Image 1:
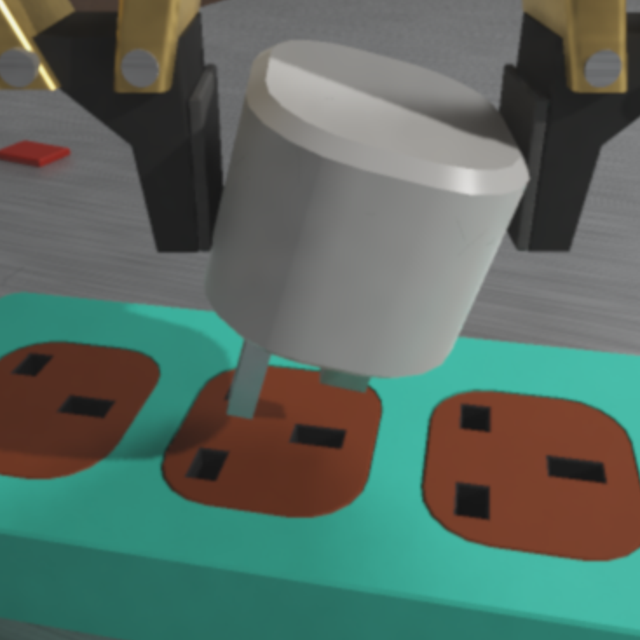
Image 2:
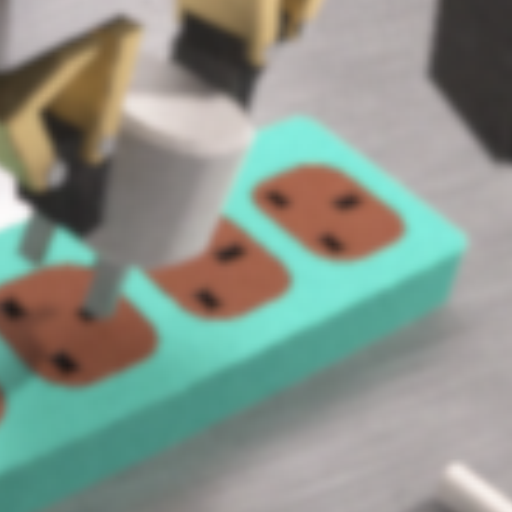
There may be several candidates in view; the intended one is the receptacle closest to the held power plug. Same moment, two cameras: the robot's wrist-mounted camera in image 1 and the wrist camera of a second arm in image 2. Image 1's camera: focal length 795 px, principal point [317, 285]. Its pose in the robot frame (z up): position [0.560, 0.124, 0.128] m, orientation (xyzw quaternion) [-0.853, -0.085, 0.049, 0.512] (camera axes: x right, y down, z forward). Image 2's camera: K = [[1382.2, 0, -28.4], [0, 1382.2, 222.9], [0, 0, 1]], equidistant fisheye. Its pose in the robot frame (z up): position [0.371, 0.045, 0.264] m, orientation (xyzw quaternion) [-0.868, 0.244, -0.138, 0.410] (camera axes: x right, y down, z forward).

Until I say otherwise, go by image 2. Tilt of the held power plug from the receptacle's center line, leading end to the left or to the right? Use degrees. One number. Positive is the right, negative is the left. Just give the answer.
-13

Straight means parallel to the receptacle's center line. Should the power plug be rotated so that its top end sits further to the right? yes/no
no
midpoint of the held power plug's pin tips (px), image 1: [299, 373]
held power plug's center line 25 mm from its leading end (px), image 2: [122, 188]

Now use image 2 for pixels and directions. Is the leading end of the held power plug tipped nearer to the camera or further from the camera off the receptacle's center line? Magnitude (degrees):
9 degrees nearer

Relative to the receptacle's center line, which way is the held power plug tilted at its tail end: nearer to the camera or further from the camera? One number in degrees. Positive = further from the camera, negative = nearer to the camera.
+9
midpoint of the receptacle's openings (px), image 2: [69, 321]
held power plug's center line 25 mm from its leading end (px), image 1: [339, 252]

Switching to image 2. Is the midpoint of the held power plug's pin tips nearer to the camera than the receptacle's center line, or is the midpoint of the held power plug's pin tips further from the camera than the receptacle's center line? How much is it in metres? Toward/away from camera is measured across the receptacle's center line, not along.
0.0030 m further

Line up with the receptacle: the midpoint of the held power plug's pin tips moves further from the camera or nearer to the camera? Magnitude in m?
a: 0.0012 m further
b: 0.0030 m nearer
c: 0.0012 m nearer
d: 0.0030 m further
b
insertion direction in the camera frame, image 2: [-0.04, 0.78, 0.63]
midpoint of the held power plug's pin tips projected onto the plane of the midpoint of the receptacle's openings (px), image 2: [82, 315]
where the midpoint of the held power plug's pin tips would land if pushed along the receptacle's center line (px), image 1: [300, 432]
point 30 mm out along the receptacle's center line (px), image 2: [80, 225]
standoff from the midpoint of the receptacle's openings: 0.0126 m
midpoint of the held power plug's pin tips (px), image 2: [87, 276]
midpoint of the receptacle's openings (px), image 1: [277, 430]

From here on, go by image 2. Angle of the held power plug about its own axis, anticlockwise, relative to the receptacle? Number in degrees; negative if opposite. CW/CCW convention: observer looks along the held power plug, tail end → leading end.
+12

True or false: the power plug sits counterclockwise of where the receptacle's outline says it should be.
True.
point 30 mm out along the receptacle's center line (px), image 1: [273, 283]

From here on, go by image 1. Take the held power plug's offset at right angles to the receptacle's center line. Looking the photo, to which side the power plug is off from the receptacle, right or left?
Right

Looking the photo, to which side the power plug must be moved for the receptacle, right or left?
Left
